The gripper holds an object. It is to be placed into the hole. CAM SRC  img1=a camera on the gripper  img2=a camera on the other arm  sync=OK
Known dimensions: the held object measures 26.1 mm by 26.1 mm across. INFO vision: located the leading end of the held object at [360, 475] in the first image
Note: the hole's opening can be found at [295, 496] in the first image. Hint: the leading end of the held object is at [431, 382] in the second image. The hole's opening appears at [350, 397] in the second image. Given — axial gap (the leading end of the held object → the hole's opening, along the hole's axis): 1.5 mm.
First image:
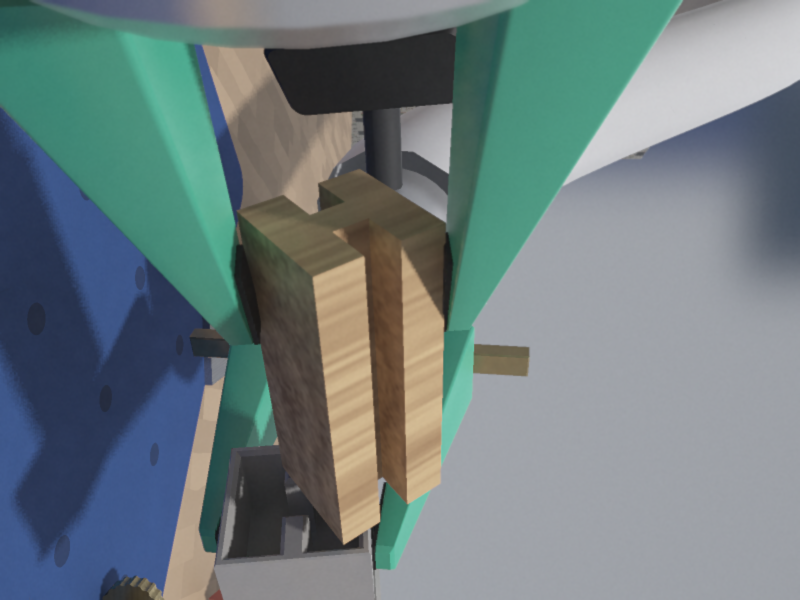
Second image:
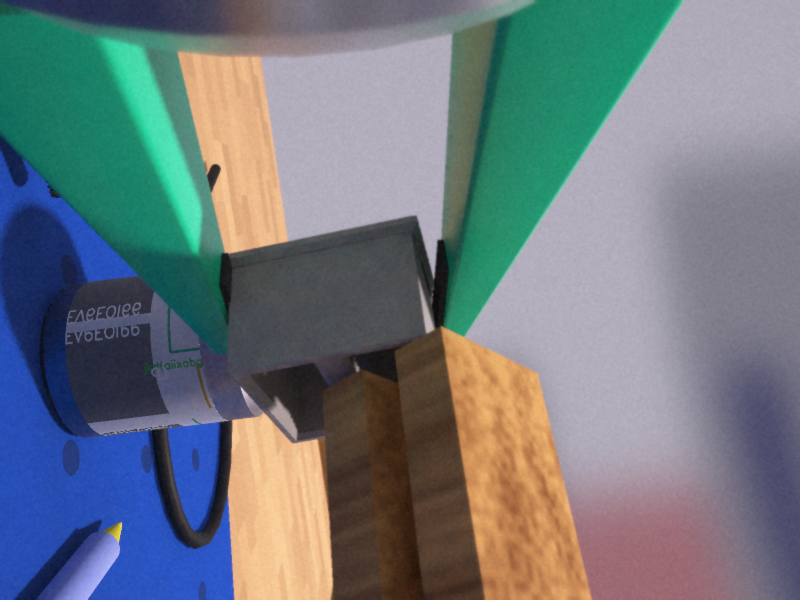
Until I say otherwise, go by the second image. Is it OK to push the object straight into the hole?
Not yet. Twist the object 32 degrees clockwise, as seen from its rear end. Move the object 0.0142 m left and 0.0056 m away from the camera. Then guide it straight in.

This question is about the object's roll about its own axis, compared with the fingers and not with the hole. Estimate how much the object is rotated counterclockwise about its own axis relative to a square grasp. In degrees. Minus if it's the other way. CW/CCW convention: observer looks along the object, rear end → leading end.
32
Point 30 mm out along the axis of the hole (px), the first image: [279, 401]
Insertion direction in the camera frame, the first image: [0.02, 0.80, 0.60]
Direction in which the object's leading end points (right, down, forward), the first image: [0.02, 0.80, 0.60]
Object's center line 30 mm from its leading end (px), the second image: [458, 565]
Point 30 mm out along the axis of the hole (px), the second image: [364, 574]
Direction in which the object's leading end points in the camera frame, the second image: [-0.11, -0.83, 0.54]
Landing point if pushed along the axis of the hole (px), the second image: [430, 374]
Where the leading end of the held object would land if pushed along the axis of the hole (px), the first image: [360, 479]
